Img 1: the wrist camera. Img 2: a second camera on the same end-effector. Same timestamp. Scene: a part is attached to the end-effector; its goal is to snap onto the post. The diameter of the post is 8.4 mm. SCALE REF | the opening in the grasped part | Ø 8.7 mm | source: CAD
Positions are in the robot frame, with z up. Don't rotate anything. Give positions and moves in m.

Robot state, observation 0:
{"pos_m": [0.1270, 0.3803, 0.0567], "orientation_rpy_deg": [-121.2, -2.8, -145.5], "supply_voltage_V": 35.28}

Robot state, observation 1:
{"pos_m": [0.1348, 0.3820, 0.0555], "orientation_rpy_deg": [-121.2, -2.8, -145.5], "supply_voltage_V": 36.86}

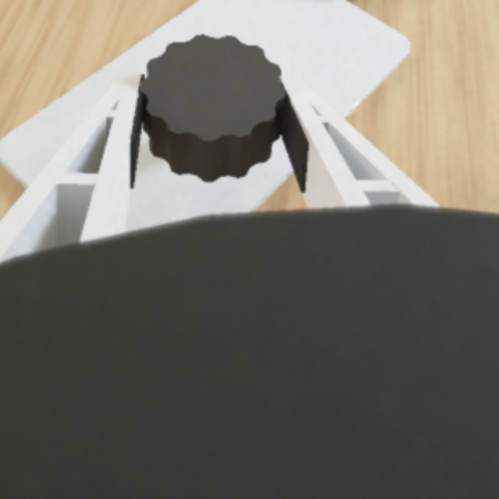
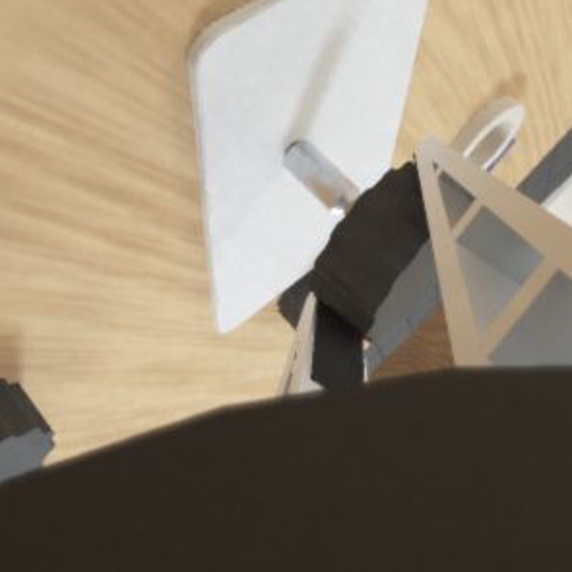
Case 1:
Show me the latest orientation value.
[-121.2, -2.8, -145.5]
